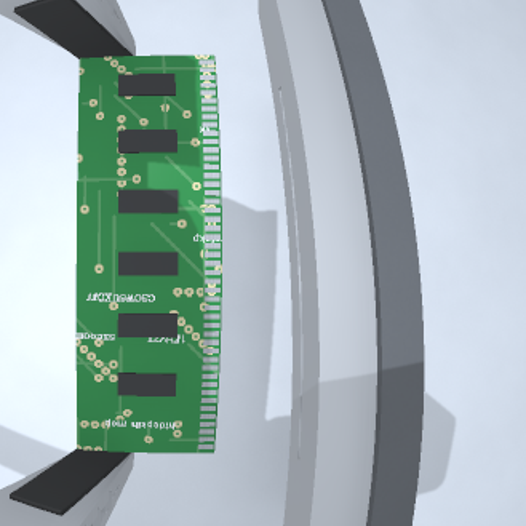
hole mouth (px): (298, 260)
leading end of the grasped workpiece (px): (221, 254)
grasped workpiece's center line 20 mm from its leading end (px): (134, 254)
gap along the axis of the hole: 19.2 mm
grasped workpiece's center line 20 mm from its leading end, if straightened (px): (135, 256)
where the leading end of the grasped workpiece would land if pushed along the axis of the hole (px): (304, 251)
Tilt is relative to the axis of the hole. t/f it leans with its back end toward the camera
true
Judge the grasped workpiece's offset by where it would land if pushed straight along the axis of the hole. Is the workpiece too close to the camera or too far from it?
Too close
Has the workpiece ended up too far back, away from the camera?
No
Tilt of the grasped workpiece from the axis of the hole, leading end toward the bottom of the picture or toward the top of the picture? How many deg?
2 degrees down
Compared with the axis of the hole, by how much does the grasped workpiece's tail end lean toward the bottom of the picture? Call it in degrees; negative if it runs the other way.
-2
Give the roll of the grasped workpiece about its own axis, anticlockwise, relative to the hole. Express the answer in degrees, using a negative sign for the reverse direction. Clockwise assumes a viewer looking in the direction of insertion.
-11
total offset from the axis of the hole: 8.4 mm
